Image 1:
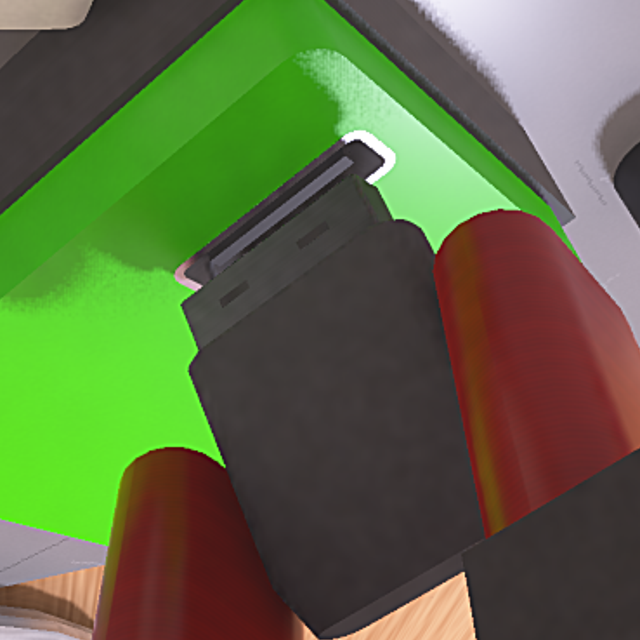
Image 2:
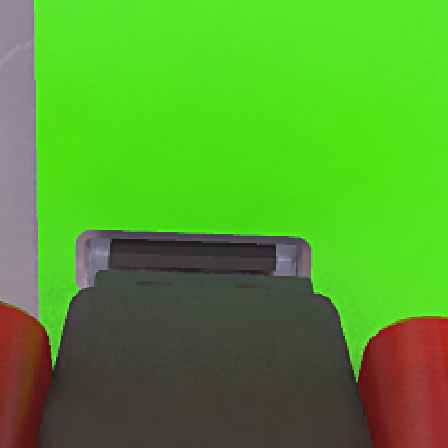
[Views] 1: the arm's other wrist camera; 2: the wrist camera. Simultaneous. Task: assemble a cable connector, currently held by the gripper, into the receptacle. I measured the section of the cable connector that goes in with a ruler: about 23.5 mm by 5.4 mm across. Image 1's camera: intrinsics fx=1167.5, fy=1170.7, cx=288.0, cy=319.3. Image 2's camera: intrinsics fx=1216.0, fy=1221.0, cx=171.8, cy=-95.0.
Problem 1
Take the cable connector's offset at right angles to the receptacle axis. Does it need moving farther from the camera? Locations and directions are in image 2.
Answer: No.
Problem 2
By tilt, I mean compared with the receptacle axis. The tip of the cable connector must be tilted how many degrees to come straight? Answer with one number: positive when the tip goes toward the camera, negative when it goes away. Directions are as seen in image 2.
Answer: +9°
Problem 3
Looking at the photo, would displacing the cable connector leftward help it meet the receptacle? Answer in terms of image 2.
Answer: Yes
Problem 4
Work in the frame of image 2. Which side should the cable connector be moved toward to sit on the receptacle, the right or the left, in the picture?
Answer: left
